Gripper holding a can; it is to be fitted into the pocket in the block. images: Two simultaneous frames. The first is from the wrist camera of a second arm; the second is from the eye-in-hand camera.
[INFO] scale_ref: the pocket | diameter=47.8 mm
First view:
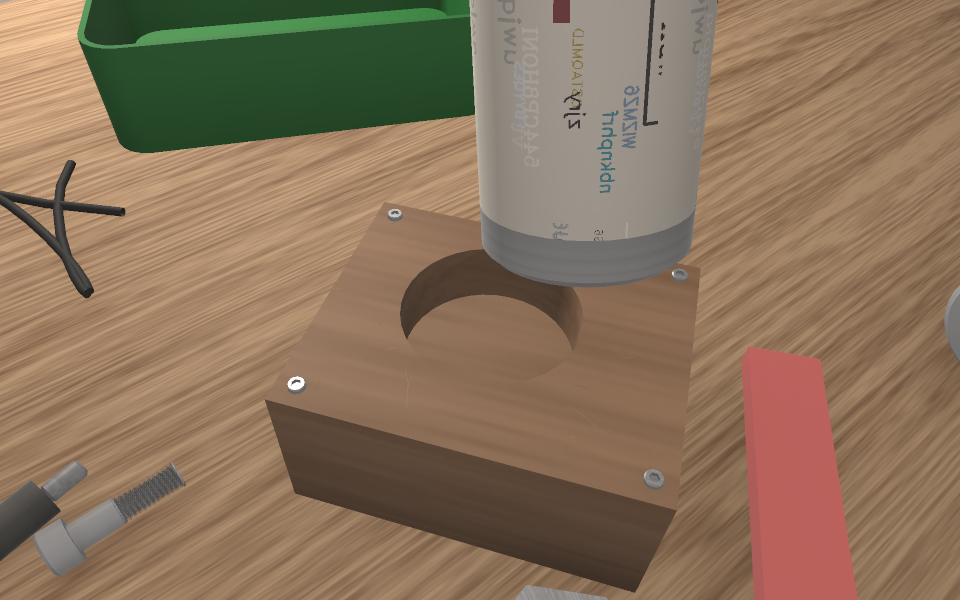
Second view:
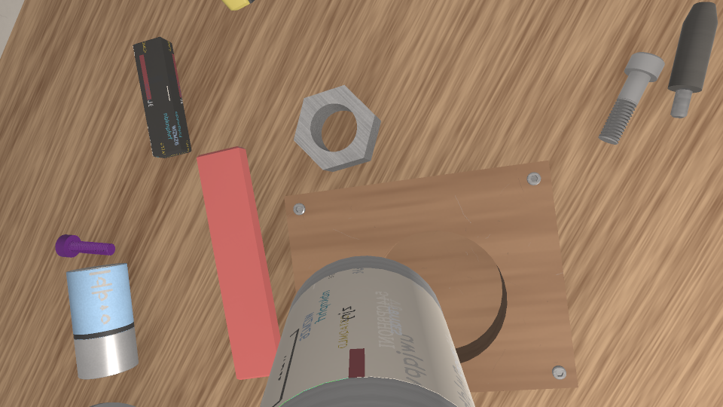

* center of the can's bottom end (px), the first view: (584, 243)
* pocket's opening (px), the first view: (491, 310)
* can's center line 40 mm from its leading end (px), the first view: (589, 60)
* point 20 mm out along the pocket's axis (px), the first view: (495, 254)
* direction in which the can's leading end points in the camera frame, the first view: [0.05, 0.87, 0.49]
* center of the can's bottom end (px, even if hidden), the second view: (365, 325)
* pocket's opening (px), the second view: (436, 298)
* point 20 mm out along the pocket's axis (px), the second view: (433, 311)
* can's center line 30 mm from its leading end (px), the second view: (366, 387)
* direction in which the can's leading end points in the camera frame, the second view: [0.00, -0.26, 0.97]
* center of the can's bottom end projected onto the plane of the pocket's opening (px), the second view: (380, 304)
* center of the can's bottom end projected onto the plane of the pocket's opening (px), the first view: (568, 326)
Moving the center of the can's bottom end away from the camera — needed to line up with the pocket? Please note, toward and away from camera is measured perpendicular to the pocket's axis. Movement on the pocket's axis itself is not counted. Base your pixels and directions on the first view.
yes
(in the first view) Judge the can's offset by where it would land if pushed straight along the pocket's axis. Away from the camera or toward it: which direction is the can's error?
Toward the camera.
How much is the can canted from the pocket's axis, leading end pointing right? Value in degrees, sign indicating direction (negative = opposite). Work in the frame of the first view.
7
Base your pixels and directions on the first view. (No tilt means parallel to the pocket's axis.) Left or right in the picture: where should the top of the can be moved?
Right
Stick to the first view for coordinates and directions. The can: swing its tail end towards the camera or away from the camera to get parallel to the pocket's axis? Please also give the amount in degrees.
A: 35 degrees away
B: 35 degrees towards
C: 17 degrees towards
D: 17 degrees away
C
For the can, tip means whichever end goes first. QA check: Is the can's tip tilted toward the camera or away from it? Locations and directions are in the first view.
The tip is tilted 17° toward the camera.
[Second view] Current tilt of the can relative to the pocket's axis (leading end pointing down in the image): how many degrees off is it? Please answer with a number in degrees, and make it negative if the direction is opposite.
-14
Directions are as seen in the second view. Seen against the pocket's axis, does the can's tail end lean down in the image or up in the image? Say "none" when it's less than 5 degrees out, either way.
down
